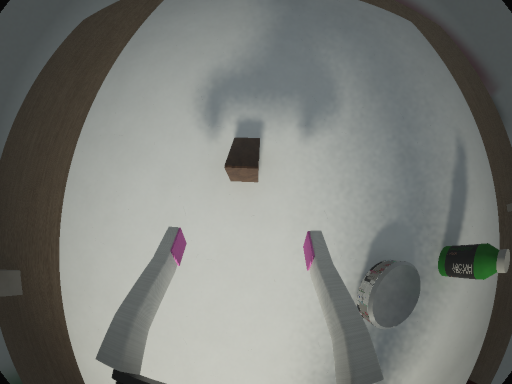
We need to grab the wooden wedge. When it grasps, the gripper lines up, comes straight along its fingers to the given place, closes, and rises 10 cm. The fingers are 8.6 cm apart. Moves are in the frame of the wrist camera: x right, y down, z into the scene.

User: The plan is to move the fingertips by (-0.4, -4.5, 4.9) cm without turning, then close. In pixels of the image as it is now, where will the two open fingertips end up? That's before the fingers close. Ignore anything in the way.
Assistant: (197, 178) and (288, 179)

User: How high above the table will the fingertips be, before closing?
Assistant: 4.4 cm

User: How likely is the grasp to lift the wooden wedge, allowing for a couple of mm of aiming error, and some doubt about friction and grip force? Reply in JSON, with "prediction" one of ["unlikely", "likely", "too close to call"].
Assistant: {"prediction": "unlikely"}

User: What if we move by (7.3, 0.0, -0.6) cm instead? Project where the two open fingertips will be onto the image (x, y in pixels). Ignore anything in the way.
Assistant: (287, 239) and (392, 233)

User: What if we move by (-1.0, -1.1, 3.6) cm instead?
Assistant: (187, 214) and (283, 217)

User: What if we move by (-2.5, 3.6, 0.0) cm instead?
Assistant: (158, 276) and (268, 285)

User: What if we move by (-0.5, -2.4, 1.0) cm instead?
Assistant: (181, 201) and (296, 203)

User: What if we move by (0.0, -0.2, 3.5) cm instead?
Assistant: (197, 224) and (295, 227)

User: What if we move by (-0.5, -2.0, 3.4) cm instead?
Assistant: (191, 204) and (290, 206)

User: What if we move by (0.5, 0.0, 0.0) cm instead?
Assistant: (191, 236) and (312, 238)
